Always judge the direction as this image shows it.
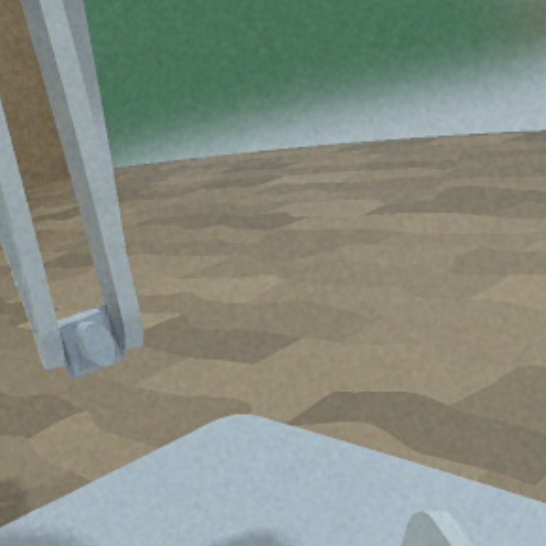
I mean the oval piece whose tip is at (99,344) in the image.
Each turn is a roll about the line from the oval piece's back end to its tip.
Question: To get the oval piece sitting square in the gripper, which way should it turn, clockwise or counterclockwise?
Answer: Clockwise
